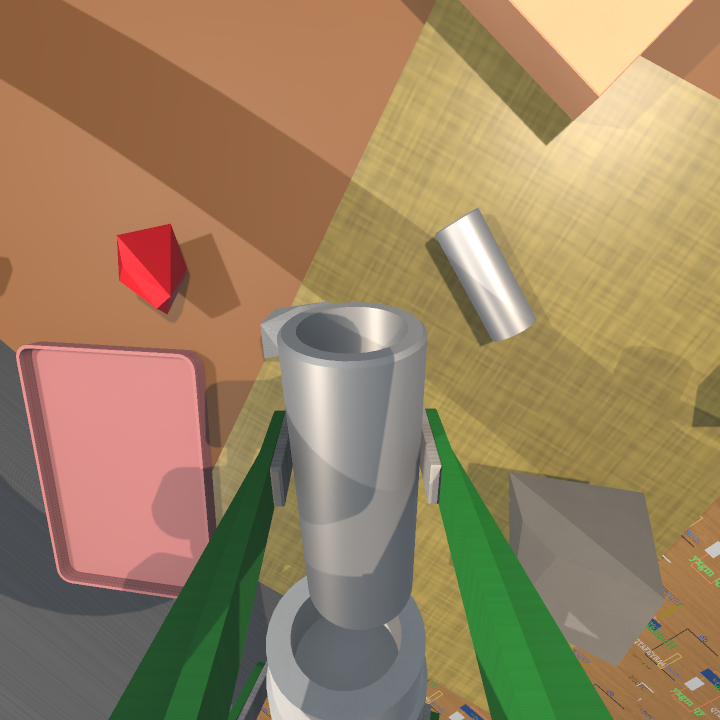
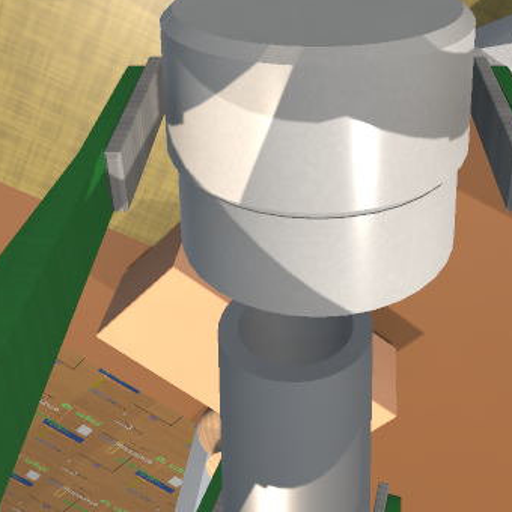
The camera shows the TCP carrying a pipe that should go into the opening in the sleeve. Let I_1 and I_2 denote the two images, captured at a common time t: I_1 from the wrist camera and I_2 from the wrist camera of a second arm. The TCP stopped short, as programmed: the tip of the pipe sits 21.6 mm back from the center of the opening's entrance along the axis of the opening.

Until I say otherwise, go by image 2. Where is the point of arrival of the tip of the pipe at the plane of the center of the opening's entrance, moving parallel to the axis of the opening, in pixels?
(294, 215)
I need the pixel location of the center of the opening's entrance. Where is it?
(317, 220)
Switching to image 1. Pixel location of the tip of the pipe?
(360, 577)
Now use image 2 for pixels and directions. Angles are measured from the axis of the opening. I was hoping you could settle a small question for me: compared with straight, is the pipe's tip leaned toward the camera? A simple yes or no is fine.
No
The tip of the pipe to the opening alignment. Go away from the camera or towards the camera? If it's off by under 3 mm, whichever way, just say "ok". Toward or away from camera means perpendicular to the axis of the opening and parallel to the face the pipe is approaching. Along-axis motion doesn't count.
ok
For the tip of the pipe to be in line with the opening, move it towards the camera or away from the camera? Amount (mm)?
1.6 mm towards
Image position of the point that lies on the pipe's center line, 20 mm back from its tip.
(296, 420)
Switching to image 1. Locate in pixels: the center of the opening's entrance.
(346, 630)
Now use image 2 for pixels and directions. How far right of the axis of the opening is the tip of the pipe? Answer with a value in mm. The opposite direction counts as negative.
-3.9
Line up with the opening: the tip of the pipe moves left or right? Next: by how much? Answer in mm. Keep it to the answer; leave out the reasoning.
3.9 mm right
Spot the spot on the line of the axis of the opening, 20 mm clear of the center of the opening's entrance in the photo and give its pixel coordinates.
(317, 321)
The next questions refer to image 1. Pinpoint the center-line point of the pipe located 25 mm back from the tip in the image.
(358, 510)
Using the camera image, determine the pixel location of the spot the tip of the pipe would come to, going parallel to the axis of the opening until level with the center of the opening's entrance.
(360, 628)
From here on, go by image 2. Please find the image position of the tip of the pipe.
(295, 323)
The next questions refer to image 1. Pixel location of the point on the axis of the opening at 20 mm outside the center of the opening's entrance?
(344, 583)
